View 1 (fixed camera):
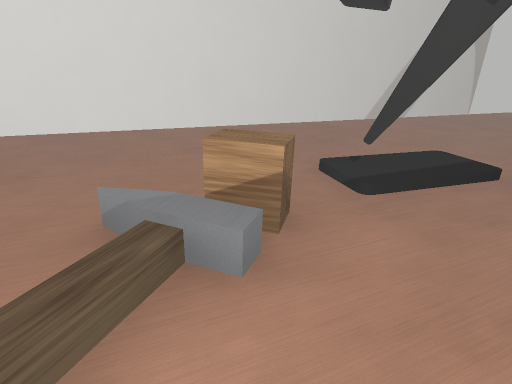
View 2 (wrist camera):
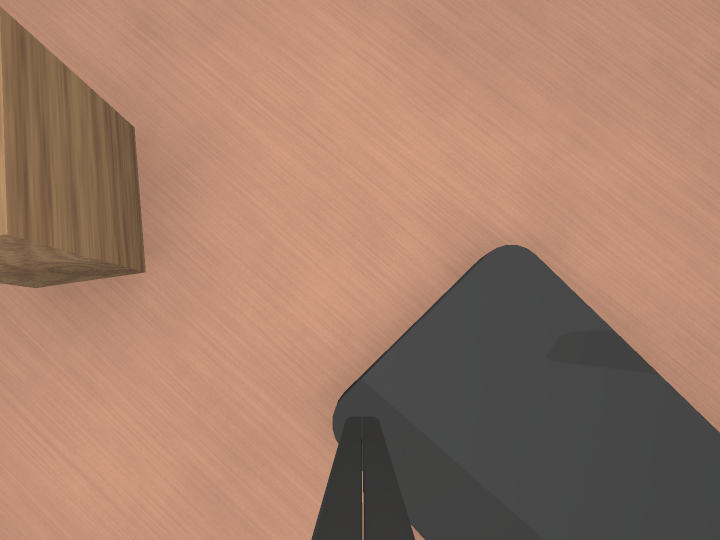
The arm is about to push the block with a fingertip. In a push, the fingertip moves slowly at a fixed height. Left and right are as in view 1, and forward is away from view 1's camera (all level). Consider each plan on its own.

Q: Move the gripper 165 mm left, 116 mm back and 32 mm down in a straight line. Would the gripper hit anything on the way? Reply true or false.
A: true

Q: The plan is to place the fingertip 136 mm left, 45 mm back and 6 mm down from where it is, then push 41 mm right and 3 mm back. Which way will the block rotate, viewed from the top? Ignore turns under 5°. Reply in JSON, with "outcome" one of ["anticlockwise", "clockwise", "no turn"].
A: {"outcome": "clockwise"}

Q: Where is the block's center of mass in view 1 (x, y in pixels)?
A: (250, 178)

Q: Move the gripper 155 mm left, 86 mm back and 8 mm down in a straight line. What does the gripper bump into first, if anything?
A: The block

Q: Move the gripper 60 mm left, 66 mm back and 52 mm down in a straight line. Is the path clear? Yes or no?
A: No
